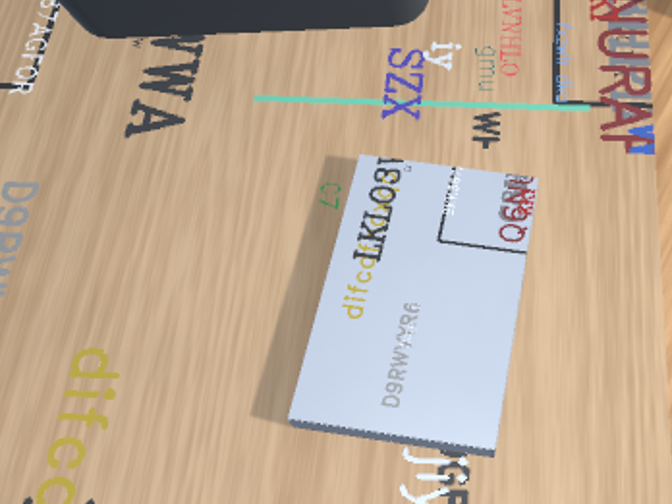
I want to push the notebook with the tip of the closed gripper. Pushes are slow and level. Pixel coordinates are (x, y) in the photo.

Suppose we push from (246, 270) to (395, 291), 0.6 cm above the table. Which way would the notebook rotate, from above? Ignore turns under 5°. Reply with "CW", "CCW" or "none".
none
